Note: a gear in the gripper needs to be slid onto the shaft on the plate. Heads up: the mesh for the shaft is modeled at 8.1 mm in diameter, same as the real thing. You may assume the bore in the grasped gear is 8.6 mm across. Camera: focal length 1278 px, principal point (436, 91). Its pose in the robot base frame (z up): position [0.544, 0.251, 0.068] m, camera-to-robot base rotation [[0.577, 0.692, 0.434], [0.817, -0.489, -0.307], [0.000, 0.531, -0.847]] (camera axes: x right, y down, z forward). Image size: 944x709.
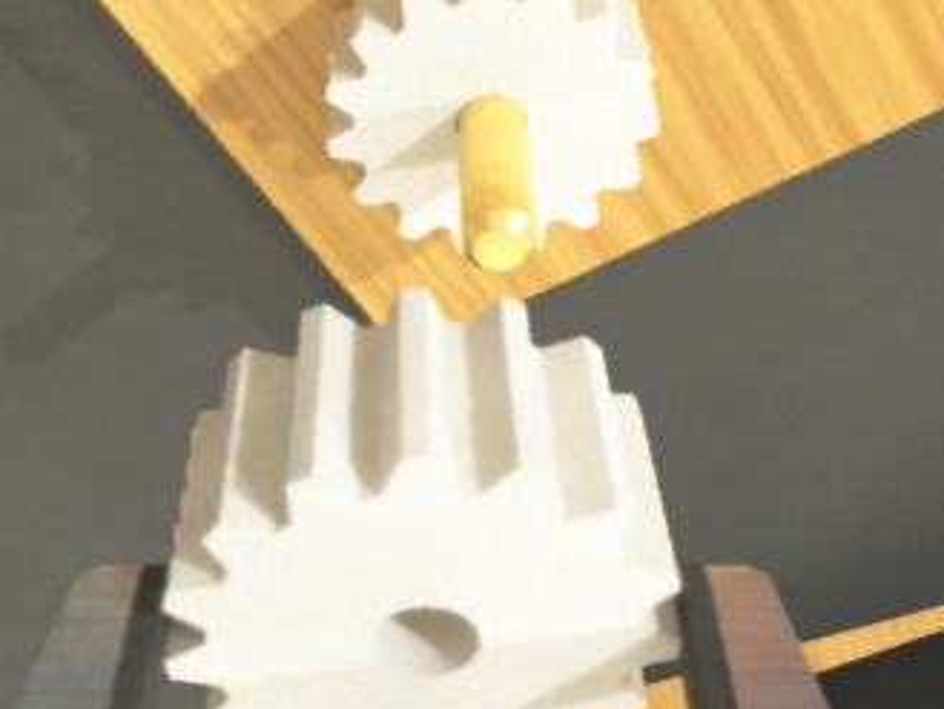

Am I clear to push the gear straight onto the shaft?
No. Move the gear 8 mm to the right and 3 mm toward the viewer. Then slide it straight on.

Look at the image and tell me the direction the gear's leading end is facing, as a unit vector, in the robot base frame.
[-0.01, -0.03, -1.00]

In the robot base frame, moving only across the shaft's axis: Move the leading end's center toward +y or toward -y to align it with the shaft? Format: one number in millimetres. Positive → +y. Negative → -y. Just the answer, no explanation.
8

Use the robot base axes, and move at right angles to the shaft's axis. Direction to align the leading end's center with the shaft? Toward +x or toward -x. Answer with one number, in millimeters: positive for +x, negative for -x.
2

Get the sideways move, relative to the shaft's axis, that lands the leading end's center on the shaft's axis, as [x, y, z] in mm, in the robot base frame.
[1.8, 8.5, 0.0]

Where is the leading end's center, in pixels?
(419, 462)

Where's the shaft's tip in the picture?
(500, 250)

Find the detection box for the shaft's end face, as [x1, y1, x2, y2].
[474, 230, 525, 270]

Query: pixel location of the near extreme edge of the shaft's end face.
(500, 230)

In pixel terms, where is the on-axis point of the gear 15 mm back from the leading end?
(423, 612)

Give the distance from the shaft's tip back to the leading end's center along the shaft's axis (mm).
25 mm

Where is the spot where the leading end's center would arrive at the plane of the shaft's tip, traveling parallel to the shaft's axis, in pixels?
(421, 276)

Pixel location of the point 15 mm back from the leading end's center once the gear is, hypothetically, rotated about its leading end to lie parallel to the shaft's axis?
(416, 614)

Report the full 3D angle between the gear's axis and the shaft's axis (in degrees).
2°
